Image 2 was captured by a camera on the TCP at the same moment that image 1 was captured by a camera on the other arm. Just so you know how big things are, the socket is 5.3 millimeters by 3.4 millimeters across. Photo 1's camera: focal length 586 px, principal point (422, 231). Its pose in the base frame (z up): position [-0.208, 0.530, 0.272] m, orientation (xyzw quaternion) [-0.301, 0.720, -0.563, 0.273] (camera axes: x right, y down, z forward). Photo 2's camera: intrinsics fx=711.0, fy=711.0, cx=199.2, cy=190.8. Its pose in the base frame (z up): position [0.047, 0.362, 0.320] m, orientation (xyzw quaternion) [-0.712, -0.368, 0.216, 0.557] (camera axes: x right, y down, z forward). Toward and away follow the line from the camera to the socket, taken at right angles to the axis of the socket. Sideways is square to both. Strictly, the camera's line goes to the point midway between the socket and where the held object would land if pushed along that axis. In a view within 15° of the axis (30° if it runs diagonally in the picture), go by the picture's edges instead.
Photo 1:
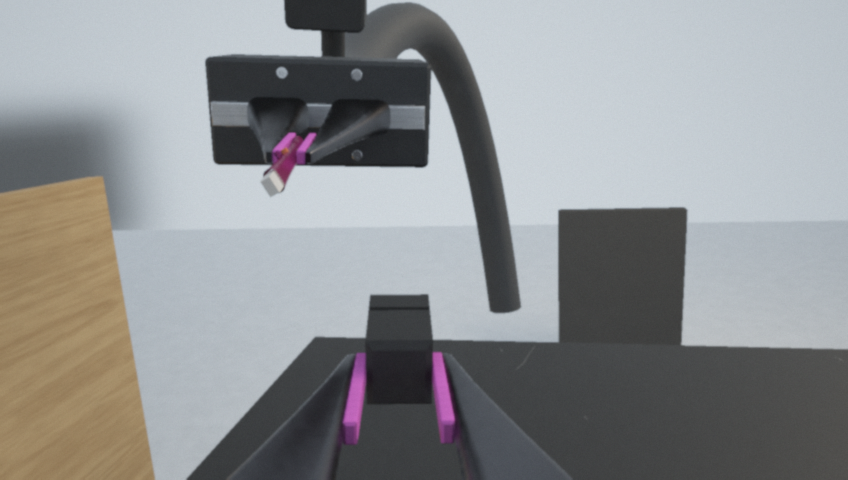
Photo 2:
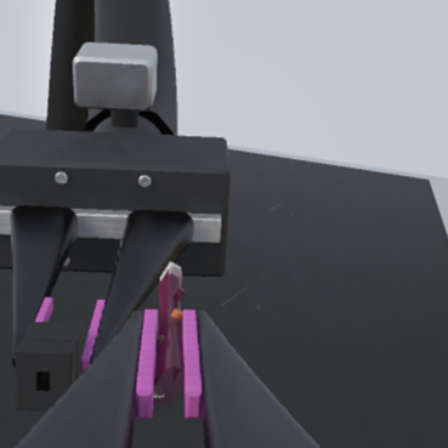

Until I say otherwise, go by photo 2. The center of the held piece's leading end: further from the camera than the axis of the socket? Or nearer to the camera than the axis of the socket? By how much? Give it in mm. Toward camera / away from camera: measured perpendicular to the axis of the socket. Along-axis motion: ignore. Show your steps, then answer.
Photo 2: tip at (170, 272), socket at (43, 381)
Photo 1: tip at (269, 187), socket at (399, 322)
Let g be the gap along the axis, d the offset away from photo 2's camera, and s the offset to the right in photo 2
s ≈ 20.0 mm
In photo 2 it looks -35.0 mm out along the axis: 0.45 g + 0.89 d - 0.1 s = -35.0
In photo 1 it looks 33.6 mm out along the axis: 0.49 g - 0.83 d - 0.28 s = 33.6
Solving: g = 9.3 mm, d = -41.8 mm
Answer: 41.8 mm nearer

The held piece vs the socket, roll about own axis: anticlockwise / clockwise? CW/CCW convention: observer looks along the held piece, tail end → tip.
Clockwise

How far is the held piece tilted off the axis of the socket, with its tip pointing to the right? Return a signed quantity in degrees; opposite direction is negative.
-3

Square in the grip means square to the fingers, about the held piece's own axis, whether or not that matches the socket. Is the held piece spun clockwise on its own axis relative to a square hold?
Yes

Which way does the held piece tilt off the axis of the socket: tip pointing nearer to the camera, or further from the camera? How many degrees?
1 degree nearer

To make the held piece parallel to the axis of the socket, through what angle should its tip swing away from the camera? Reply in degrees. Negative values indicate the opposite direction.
1

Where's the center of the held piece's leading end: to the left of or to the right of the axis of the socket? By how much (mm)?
20.0 mm right

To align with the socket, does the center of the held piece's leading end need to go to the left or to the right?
Left

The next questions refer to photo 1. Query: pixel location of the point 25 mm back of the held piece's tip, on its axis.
(284, 166)

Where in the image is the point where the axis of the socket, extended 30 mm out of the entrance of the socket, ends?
(399, 273)

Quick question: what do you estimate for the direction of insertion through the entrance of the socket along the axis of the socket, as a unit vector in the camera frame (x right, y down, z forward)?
[0.04, 0.35, -0.94]

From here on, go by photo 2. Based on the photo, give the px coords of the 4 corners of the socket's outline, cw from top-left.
(36, 371), (49, 372), (49, 391), (36, 391)

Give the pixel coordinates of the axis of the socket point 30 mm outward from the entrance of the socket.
(13, 439)

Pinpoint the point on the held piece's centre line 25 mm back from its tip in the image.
(170, 309)

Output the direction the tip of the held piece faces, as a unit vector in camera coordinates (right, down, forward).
[-0.03, -0.19, 0.98]

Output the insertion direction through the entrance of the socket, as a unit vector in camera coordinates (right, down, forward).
[0.00, -0.15, 0.99]

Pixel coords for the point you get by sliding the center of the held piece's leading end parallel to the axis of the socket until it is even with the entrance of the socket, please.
(172, 262)

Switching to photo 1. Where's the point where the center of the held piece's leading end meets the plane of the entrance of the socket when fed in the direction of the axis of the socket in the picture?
(261, 198)
